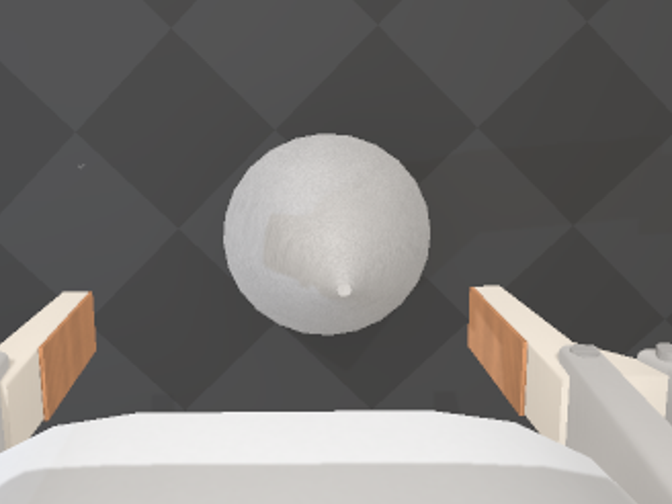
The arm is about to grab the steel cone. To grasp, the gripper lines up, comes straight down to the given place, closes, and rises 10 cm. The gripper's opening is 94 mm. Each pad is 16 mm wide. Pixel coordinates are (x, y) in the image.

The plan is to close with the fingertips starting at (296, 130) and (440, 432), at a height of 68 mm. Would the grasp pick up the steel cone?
No
